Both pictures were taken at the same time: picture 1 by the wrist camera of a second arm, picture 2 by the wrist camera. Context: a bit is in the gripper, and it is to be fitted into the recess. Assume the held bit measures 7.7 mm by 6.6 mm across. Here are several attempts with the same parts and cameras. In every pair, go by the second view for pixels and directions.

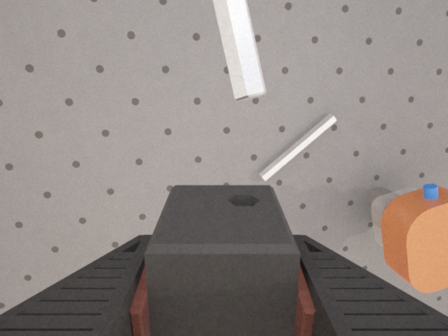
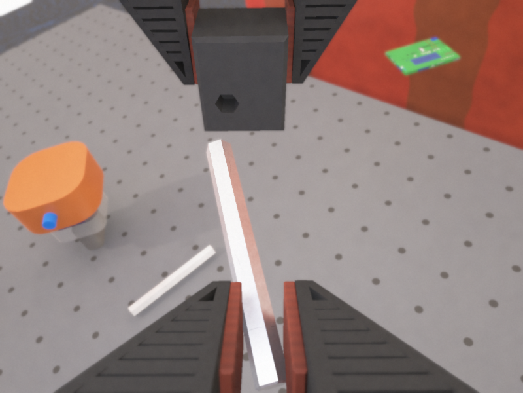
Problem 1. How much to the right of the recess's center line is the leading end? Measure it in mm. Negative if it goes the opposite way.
-1
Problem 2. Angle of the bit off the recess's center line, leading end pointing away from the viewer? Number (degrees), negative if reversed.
-9
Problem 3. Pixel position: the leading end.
(218, 146)
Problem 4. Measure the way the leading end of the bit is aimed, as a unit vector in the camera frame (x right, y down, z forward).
[-0.23, -0.82, 0.53]

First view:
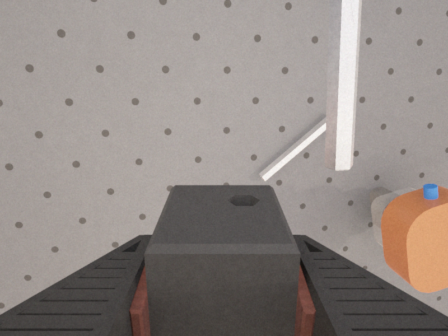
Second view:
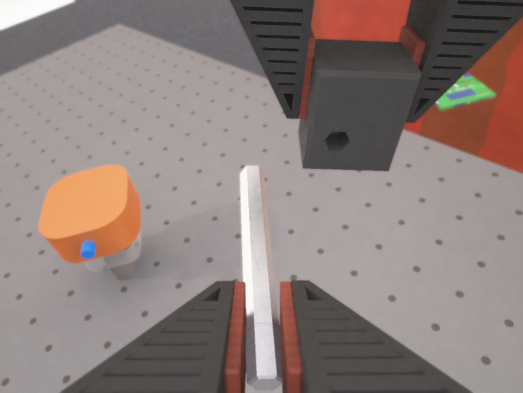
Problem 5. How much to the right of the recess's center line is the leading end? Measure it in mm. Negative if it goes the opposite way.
-28
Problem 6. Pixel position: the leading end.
(252, 173)
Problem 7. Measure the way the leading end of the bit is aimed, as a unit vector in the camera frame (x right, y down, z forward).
[-0.06, -0.68, 0.73]

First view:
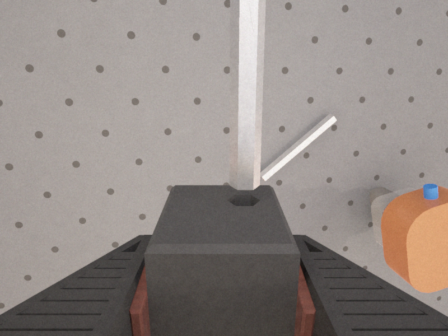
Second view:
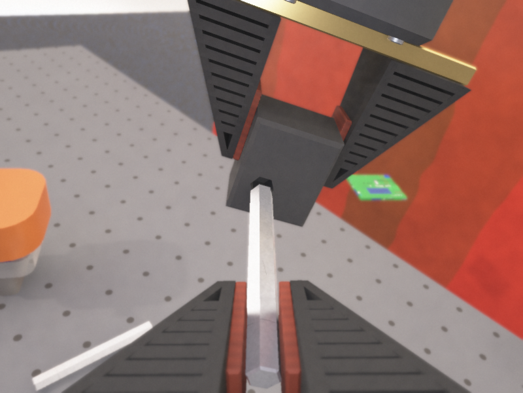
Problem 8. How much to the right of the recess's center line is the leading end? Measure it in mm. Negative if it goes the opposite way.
0
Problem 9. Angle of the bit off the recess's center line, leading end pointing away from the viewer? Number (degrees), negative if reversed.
0
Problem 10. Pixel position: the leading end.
(261, 193)
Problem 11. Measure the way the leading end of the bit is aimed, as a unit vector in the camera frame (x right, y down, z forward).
[0.00, -0.55, 0.83]
